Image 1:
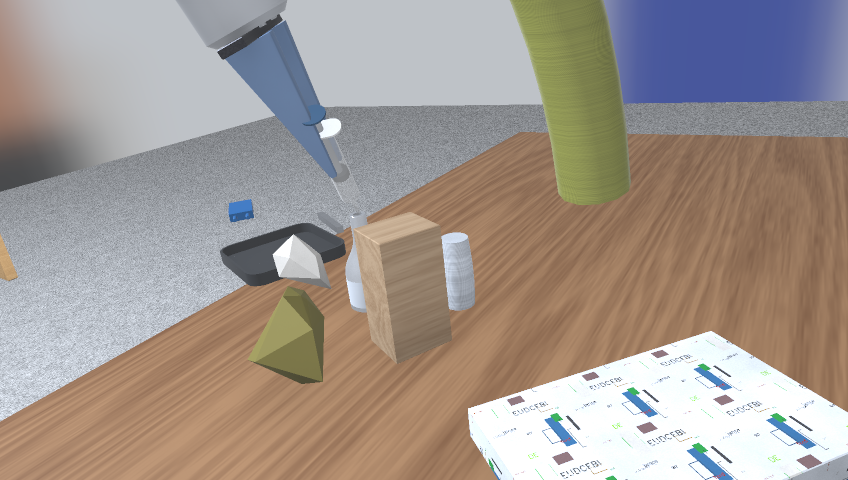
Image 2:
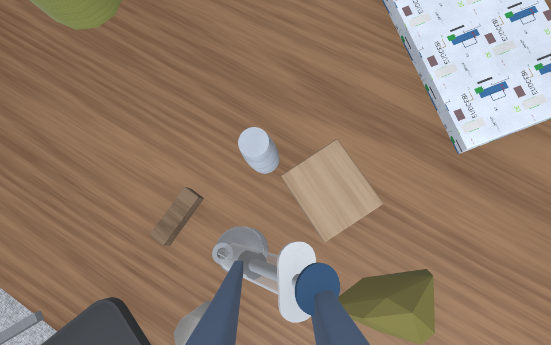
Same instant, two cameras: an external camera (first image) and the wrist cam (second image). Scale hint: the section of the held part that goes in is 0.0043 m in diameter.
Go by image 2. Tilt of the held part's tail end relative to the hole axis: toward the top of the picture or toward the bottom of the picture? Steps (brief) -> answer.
Tip at x=219, y=252
50 mm back along its center line: x=250, y=263
If it were straight, that would be at x=194, y=256
The difference has a component of 8.2 px toward the bottom of the picture
At about 1.97 px/mm, that's 8.2 / 1.97 = 4.2 mm
Its tail end leans asin(4.2 / 50) = 5° that way, so its tip points toward the top of the picture
Answer: Down

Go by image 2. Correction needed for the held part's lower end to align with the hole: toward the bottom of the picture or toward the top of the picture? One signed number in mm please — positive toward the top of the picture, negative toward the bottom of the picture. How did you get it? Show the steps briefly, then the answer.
Tip at x=219, y=252, hole at x=222, y=253
Gap along the axis ≈ 1.1 mm
Pushed straight in, it lands at x=220, y=252
Its miss has a component of 1.2 px toward the top of the picture
Scale that way ≈ 1.57 px/mm
Offset = 1.2 / 1.57 = 0.8 mm
Answer: -0.8

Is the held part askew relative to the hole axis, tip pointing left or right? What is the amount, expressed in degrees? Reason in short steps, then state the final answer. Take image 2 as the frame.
Tip at x=219, y=252
50 mm back along its center line: x=250, y=263
If it were straight, that would be at x=194, y=256
The difference has a component of 51.6 px right
At about 1.87 px/mm, that's 51.6 / 1.87 = 27.6 mm
Its tail end leans asin(27.6 / 50) = 34° that way, so its tip points left
Answer: 34° left

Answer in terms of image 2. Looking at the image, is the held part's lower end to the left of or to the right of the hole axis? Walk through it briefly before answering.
Tip at x=219, y=252, hole at x=222, y=253
Gap along the axis ≈ 1.1 mm
Pushed straight in, it lands at x=220, y=252
Its miss has a component of 2.1 px left
Scale that way ≈ 1.5 px/mm
Offset = 2.1 / 1.5 = 1.4 mm
Answer: Left
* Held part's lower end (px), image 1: x=358, y=212
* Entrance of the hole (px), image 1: x=357, y=214
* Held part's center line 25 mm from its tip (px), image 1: x=349, y=194
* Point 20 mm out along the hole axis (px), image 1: x=353, y=191
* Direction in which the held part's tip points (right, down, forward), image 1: [0.19, 0.55, 0.81]
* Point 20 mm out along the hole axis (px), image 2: x=214, y=254
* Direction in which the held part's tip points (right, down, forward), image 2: [-0.46, 0.07, 0.89]
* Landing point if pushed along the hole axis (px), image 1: x=358, y=213
